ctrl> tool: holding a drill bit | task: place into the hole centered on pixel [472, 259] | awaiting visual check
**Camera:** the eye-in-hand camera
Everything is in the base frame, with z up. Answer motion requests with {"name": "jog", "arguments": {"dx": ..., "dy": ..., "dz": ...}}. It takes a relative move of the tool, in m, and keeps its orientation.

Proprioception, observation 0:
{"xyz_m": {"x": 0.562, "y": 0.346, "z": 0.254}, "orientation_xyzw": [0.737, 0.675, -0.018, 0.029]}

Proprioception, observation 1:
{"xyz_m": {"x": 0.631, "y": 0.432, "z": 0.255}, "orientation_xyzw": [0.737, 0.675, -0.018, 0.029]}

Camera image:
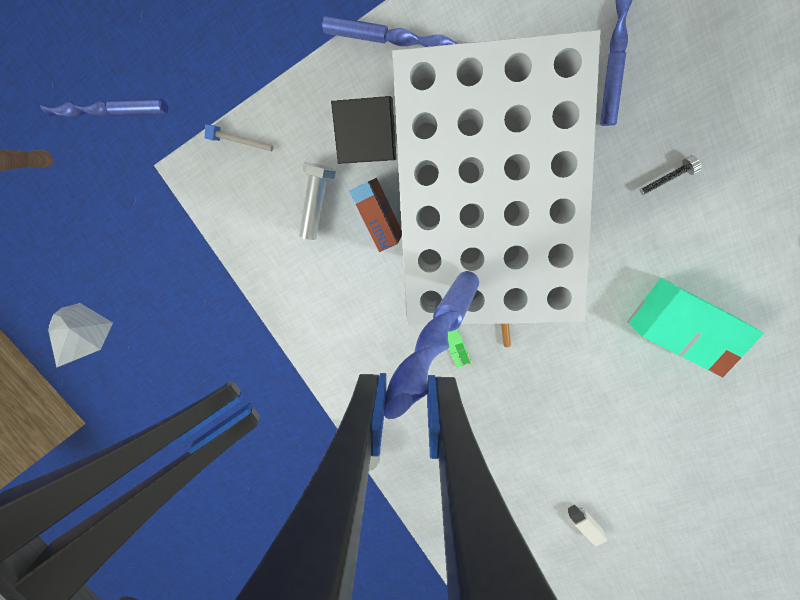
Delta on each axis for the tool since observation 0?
{"x": 0.069, "y": 0.086, "z": 0.001}
